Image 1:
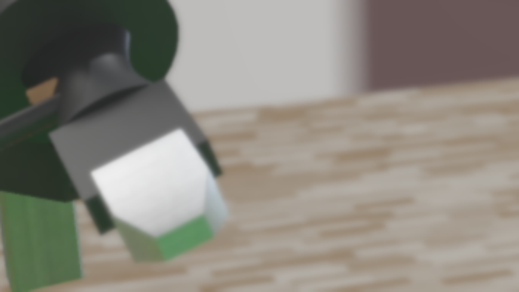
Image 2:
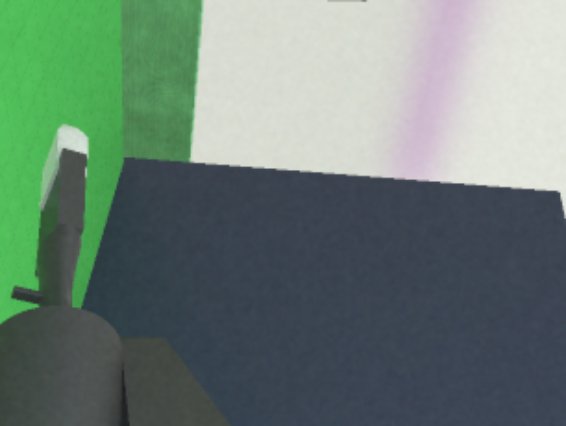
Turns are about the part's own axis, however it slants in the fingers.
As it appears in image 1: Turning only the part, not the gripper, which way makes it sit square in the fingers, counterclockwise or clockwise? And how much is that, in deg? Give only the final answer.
clockwise, 16 degrees

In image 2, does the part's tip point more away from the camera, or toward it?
away
